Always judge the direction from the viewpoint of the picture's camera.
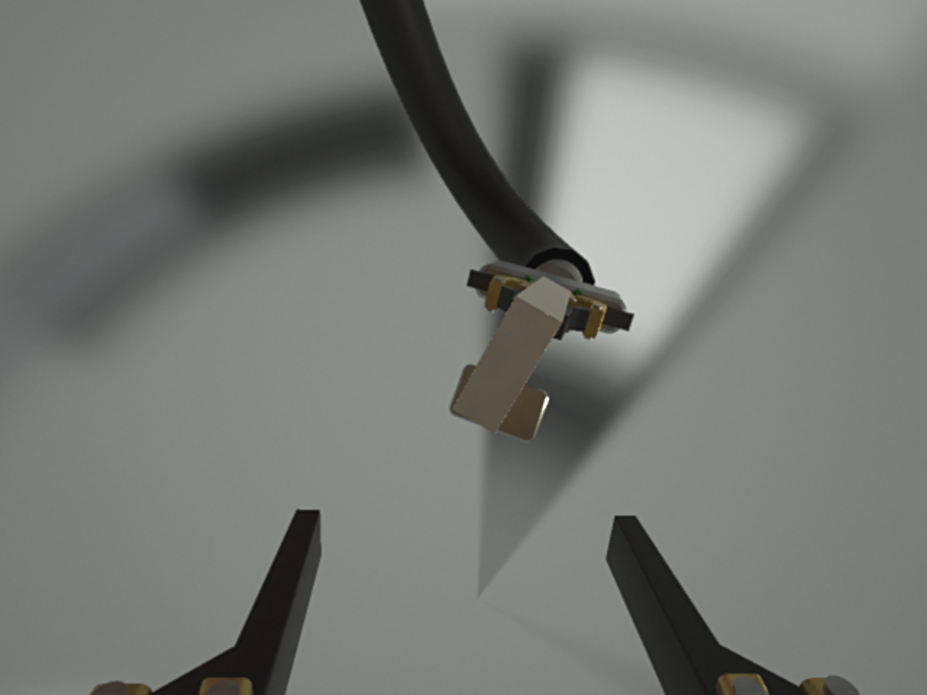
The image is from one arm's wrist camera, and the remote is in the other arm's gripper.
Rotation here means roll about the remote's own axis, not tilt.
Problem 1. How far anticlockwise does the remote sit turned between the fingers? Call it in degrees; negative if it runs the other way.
-14
